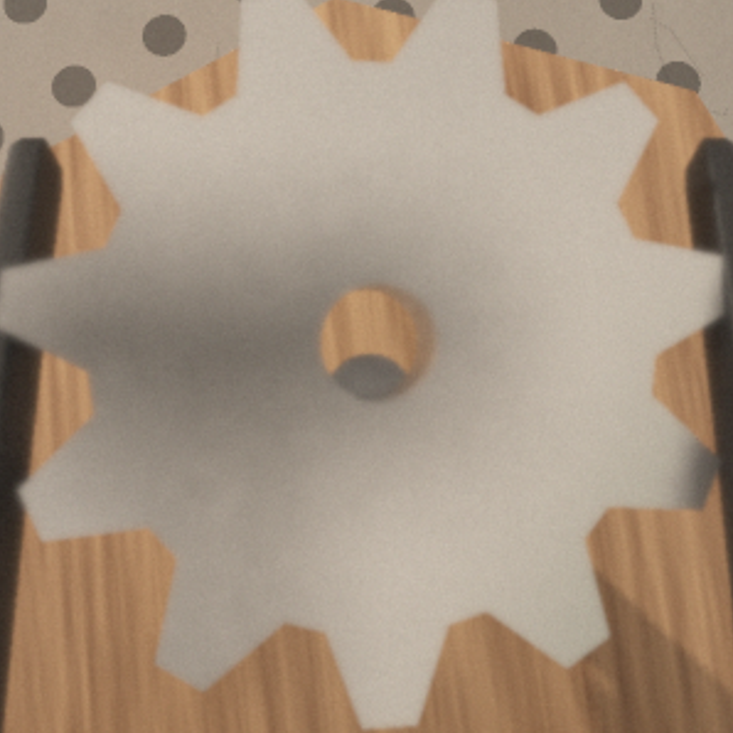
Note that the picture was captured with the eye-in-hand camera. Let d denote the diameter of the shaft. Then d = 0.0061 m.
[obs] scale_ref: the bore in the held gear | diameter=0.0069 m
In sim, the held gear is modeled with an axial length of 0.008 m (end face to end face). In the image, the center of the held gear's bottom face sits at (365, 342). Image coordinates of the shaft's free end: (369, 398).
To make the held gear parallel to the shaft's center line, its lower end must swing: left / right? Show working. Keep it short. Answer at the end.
Lower end at (365, 342)
10 mm back along its center line: (384, 343)
If it were straight, that would be at (363, 322)
The difference has a component of 21.0 px right
At about 17.86 px/mm, that's 21.0 / 17.86 = 1.2 mm
Its back end leans asin(1.2 / 10) = 7° that way, so its lower end points left
=> Right
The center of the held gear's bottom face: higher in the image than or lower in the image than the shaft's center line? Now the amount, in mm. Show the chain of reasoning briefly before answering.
Lower end at (365, 342), shaft at (369, 398)
Gap along the axis ≈ 3.7 mm
Pushed straight on, it lands at (365, 348)
Its miss has a component of 49.9 px up in the image
Scale that way ≈ 14.76 px/mm
Offset = 49.9 / 14.76 = 3.4 mm
=> Higher, 3.4 mm
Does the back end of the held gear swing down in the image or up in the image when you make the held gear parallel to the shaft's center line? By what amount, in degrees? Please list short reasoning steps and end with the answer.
Lower end at (365, 342)
10 mm back along its center line: (384, 343)
If it were straight, that would be at (363, 322)
The difference has a component of 20.3 px down in the image
At about 17.77 px/mm, that's 20.3 / 17.77 = 1.1 mm
Its back end leans asin(1.1 / 10) = 6° that way, so its lower end points up in the image
=> Up, 6°
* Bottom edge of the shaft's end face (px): (369, 443)
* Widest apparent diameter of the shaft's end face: 90 px
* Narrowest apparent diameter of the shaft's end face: 89 px
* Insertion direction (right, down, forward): [0.00, 0.19, 0.98]
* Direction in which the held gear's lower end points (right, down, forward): [-0.12, 0.08, 0.99]
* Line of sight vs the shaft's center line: 4°
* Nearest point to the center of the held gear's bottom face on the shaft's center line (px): (369, 394)
